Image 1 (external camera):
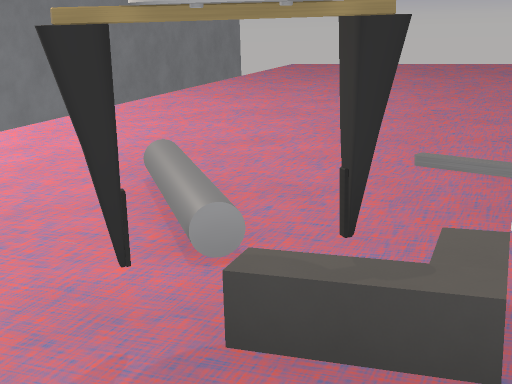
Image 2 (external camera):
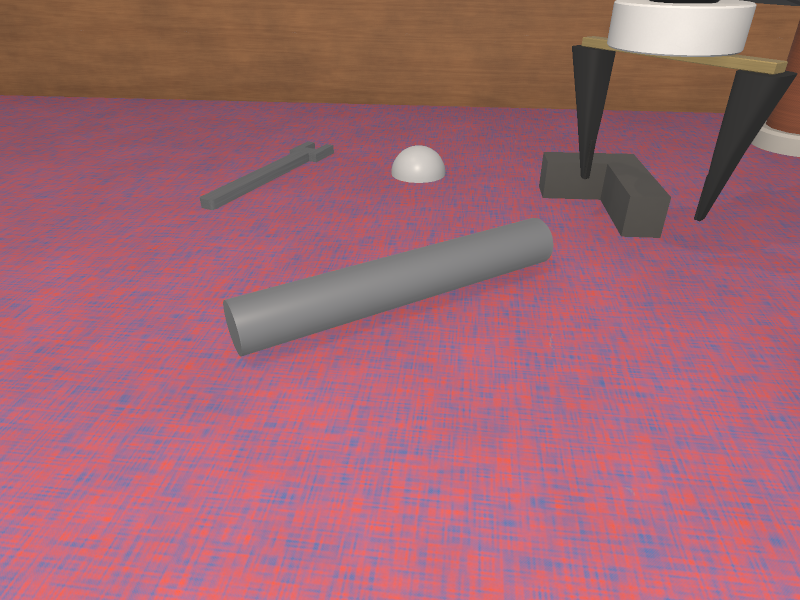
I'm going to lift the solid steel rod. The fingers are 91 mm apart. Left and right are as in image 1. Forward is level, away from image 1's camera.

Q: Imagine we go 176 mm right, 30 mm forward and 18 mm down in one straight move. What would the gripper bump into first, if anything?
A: The L-shaped block
